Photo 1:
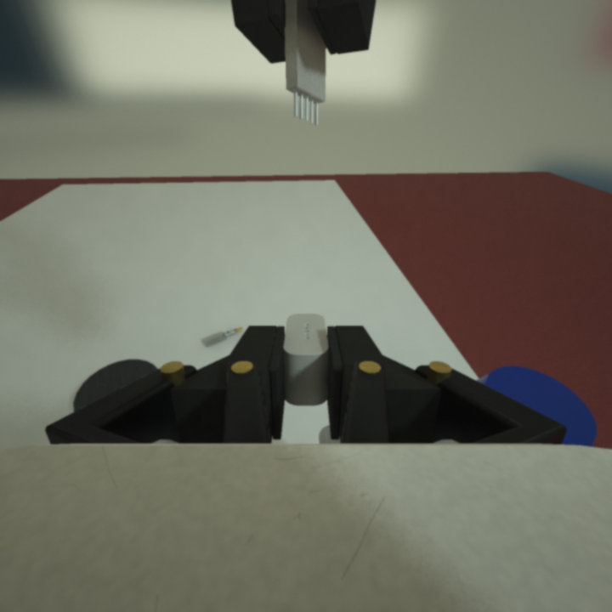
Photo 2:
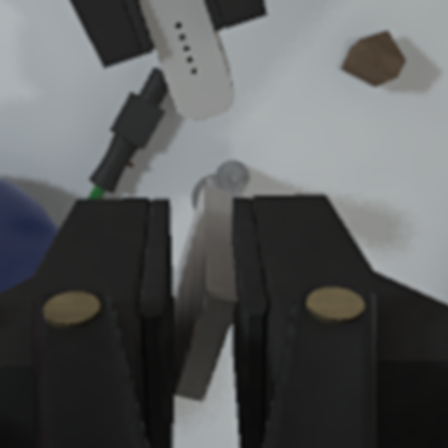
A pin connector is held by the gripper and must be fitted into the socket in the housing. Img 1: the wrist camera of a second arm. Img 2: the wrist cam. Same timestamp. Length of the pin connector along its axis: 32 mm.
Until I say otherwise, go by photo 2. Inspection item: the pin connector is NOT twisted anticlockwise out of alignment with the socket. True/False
True

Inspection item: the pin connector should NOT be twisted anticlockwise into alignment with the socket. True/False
False

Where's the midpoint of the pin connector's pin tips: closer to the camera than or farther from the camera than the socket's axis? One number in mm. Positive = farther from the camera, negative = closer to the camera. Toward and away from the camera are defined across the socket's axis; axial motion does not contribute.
+7.6

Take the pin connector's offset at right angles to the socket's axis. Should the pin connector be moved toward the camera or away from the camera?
toward the camera

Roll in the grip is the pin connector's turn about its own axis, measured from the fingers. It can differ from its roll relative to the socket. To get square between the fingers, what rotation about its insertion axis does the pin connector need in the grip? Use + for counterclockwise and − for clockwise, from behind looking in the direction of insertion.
16.7°

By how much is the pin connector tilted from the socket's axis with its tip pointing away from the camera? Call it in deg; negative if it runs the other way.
-0.2

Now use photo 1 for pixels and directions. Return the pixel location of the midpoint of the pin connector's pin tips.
(306, 121)

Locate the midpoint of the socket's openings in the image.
(306, 330)

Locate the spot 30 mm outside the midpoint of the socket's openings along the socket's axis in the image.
(306, 232)

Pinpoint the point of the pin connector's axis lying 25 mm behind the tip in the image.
(306, 6)

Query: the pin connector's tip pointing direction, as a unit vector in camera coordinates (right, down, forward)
[0.00, 0.95, 0.31]

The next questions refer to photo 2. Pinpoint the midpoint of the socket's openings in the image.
(186, 48)

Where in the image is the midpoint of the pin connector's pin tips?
(201, 211)

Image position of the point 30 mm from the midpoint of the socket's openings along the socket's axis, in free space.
(185, 95)

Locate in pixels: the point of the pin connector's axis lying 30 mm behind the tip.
(205, 340)

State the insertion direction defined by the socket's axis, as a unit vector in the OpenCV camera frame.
[0.01, -0.38, 0.92]

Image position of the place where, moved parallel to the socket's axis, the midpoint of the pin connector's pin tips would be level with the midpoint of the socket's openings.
(198, 83)

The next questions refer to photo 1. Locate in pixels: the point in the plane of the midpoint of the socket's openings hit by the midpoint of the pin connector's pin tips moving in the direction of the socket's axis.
(306, 321)
